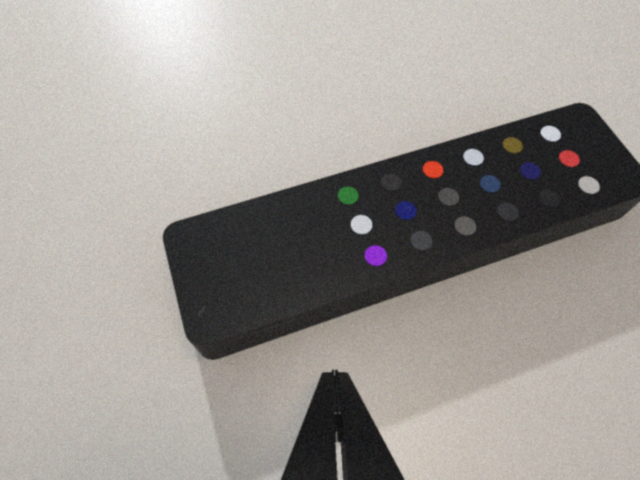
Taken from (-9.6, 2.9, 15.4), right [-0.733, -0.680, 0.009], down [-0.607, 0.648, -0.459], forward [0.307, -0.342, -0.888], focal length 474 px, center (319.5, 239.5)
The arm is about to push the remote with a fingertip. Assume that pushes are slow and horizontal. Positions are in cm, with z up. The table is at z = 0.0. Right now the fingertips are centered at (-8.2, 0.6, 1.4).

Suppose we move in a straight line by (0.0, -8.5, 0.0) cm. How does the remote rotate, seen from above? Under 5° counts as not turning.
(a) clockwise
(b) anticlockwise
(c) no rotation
b
